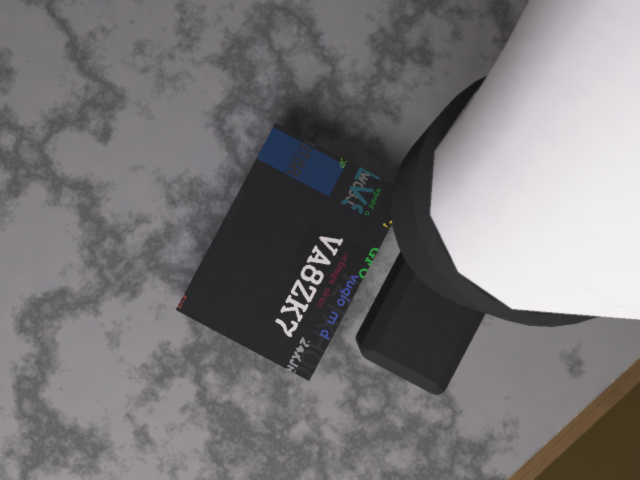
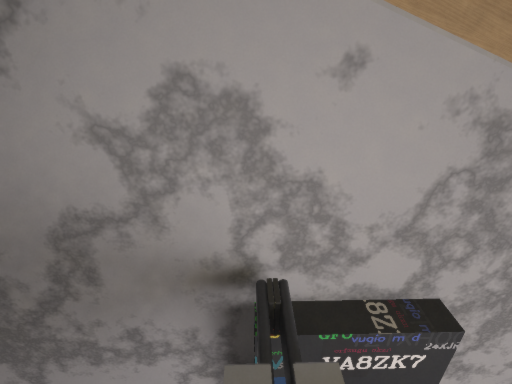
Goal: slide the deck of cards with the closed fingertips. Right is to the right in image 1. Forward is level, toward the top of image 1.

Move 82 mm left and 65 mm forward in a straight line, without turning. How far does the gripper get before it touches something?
About 7 mm
